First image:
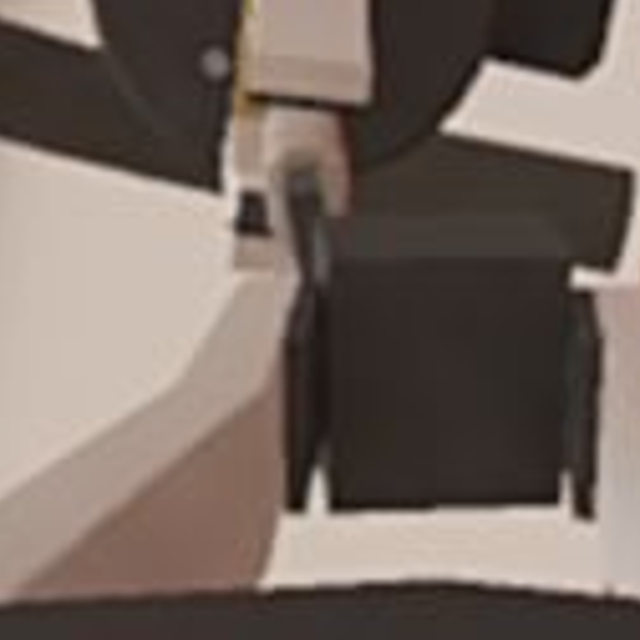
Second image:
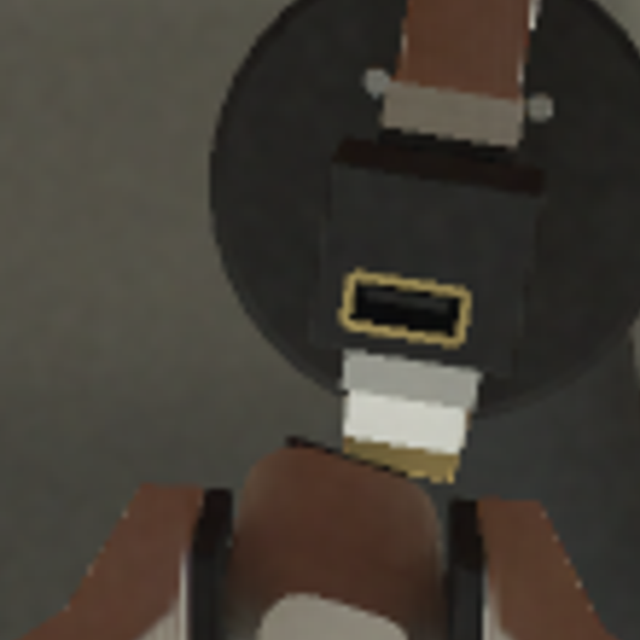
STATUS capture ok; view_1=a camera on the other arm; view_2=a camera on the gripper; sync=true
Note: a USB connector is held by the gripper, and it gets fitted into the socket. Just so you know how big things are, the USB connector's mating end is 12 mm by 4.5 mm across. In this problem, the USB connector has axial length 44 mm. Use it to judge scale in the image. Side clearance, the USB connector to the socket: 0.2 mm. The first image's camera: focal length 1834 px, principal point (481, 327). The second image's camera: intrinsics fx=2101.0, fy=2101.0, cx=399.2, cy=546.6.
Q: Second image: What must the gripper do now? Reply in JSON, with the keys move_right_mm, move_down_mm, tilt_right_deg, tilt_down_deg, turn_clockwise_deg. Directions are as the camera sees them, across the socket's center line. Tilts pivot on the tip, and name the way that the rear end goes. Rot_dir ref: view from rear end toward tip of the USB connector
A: {"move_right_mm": 3.3, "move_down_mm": -2.9, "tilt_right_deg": -4, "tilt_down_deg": 3, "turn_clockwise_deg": -10}
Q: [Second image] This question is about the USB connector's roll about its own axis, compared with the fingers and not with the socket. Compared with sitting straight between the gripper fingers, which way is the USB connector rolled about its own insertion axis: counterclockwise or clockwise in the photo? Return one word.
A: clockwise
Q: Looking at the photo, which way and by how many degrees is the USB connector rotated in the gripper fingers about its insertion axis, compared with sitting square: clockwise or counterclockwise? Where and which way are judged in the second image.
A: clockwise, 16.0°
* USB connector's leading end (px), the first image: (309, 237)
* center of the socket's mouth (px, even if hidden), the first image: (378, 346)
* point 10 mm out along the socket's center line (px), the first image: (368, 315)
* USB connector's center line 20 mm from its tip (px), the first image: (308, 189)
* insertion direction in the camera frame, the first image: [0.15, 0.31, -0.94]
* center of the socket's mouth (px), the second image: (405, 308)
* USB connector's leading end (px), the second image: (341, 475)
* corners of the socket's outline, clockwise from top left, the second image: (355, 279), (462, 296), (455, 337), (349, 320)
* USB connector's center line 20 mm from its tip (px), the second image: (339, 542)
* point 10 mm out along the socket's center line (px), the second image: (401, 331)
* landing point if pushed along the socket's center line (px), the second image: (376, 333)
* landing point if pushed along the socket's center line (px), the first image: (342, 374)
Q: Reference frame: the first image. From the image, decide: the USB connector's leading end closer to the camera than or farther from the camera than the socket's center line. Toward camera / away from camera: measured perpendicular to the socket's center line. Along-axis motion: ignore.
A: farther
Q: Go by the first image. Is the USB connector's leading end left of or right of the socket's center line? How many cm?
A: 0.40 cm left
